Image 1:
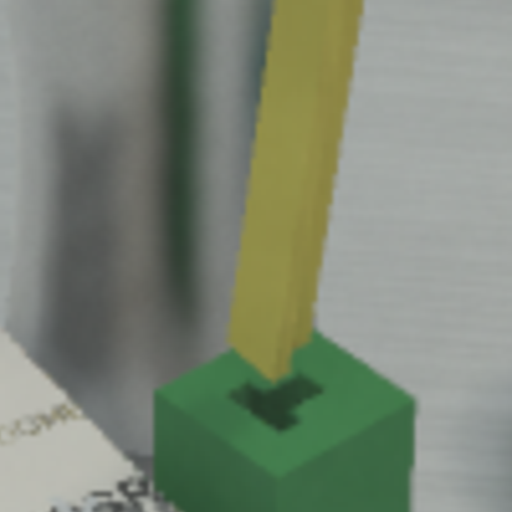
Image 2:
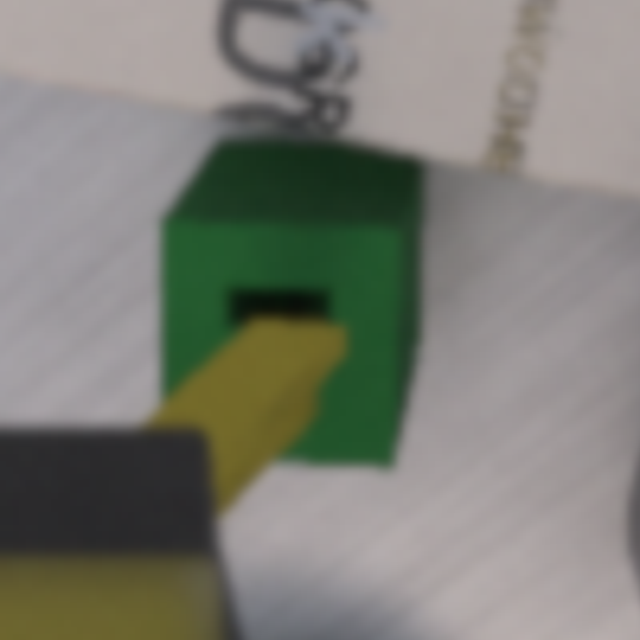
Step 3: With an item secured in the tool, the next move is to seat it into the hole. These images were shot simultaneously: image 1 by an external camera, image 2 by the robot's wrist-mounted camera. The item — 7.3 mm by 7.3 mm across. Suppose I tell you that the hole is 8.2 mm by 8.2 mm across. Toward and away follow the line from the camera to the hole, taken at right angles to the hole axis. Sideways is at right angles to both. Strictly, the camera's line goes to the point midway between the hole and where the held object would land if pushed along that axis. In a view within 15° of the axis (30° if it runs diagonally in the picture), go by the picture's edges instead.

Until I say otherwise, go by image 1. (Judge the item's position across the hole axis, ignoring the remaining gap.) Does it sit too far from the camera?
Yes.

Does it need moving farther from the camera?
No.

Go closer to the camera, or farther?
Closer.

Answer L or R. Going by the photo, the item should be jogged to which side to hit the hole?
R

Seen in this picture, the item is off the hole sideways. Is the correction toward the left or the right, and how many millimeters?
Toward the right, 0.9 mm

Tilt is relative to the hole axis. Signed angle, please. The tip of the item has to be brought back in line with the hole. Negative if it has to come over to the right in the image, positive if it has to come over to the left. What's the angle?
-5.2°

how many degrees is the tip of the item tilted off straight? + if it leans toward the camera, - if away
-6.5°

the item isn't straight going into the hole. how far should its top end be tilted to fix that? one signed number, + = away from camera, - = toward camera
+6.5°
